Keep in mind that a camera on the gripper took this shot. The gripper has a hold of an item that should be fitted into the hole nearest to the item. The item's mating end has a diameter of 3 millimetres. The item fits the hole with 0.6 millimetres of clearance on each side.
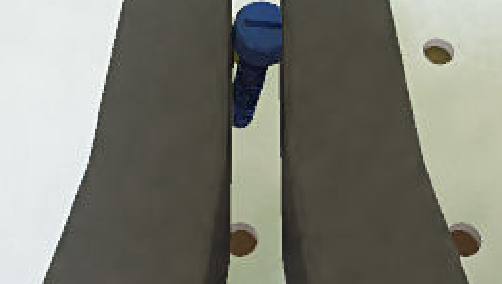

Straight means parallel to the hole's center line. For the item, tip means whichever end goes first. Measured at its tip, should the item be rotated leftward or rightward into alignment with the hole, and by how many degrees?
Rightward, 9°
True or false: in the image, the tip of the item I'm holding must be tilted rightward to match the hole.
True
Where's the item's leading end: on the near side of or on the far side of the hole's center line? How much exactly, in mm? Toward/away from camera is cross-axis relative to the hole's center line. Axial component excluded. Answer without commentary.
3 mm to the far side
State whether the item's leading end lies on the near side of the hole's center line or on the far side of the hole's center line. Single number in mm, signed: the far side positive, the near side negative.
3
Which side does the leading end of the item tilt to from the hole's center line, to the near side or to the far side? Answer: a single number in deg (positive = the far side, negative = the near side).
0
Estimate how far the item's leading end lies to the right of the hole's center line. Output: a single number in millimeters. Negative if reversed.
0
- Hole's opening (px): [240, 239]
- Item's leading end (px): [238, 115]
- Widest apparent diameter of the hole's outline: 36 px
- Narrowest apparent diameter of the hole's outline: 34 px
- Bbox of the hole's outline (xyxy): [222, 222, 257, 256]
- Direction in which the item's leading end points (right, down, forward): [-0.16, 0.65, 0.74]
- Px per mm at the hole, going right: 8.5
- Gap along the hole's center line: 23 mm
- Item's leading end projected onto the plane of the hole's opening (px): [240, 214]
